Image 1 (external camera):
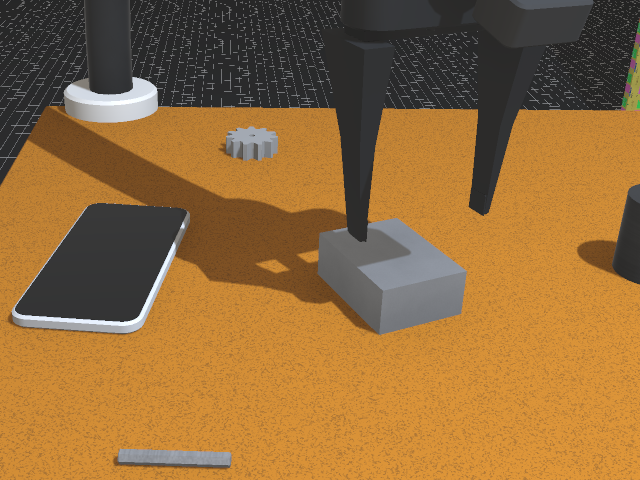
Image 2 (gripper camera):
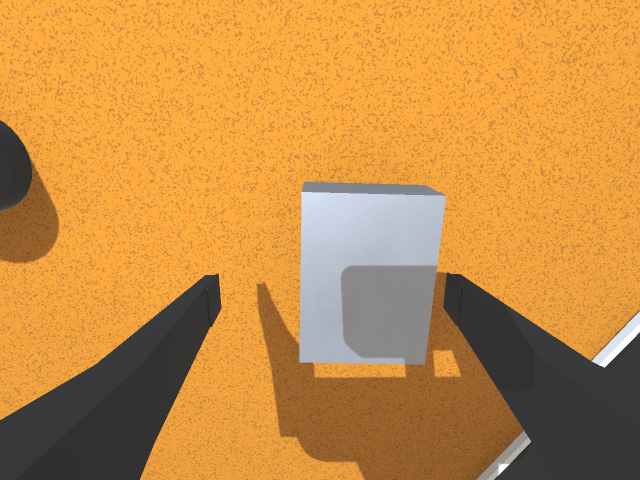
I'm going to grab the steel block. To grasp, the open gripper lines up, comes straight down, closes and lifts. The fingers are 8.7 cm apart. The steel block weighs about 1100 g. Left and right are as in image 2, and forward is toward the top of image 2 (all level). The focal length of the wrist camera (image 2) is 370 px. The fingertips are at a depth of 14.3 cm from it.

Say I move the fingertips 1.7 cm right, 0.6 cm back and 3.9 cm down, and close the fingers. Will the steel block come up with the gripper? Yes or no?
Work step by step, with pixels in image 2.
Open fingertips: (274, 269) and (451, 268)
Their height above the table: 1.1 cm
Way in: clear.
The fingers overlap it by 2.0 cm from their tips.
Width at the pads: 5.9 cm
Once gripped, the pads press on it head-on.
Weight: about 1100 g
Center of mass: (363, 271), 0.1 cm horizontally from the middle of where it's gripped
The pads can hold that.
Answer: Yes

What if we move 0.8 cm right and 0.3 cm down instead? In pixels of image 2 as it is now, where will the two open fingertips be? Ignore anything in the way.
(241, 288) and (461, 287)
